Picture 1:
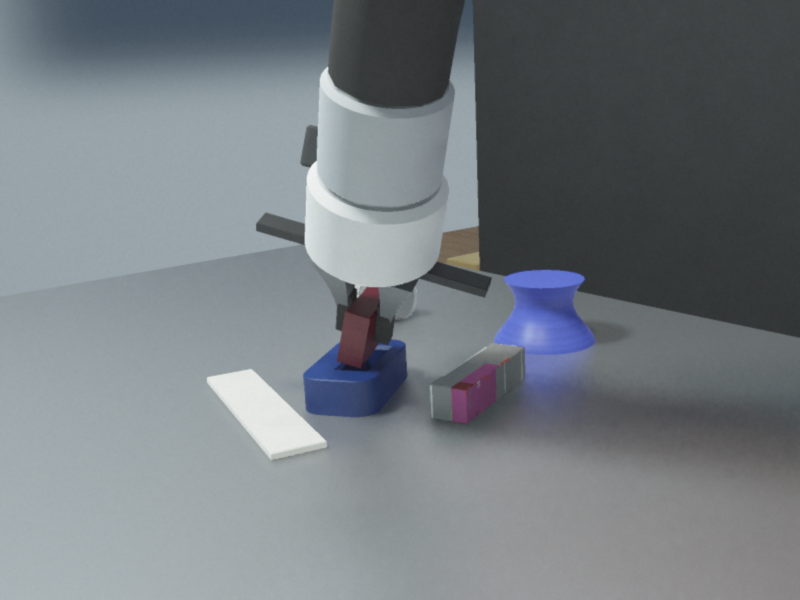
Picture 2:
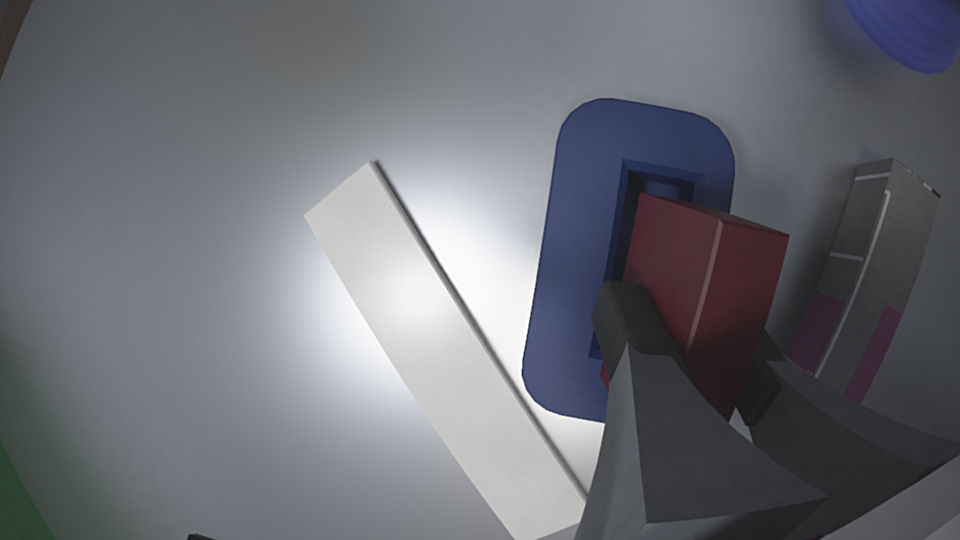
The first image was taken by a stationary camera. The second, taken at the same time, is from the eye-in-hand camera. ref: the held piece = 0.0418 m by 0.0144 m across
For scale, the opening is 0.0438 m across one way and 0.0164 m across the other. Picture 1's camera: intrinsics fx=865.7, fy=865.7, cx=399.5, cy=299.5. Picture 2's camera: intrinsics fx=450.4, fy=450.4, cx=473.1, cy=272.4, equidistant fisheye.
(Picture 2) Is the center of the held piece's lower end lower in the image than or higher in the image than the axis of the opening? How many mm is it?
5 mm lower
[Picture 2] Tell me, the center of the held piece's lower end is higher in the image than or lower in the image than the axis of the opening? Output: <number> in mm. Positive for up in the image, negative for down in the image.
-5
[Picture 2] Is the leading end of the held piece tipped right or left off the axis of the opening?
left
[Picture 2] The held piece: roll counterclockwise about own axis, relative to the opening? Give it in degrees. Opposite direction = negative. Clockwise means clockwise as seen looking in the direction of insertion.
0.0
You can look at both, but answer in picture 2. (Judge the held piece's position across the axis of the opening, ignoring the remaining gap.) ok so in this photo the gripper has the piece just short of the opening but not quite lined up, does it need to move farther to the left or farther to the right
farther to the right
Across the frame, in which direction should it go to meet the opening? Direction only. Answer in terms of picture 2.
right
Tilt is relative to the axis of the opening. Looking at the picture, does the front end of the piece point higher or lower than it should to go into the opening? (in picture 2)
higher
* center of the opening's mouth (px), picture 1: [364, 357]
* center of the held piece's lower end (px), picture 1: [360, 349]
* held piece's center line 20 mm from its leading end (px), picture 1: [366, 319]
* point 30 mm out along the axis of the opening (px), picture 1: [360, 308]
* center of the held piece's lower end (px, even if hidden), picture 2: [649, 291]
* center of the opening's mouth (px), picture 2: [649, 267]
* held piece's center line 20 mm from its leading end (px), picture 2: [689, 327]
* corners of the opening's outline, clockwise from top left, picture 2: [629, 168], [697, 180], [662, 362], [597, 351]
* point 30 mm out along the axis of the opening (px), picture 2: [675, 285]
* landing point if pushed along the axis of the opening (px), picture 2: [645, 287]
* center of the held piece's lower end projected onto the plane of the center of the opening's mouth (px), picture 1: [361, 360]
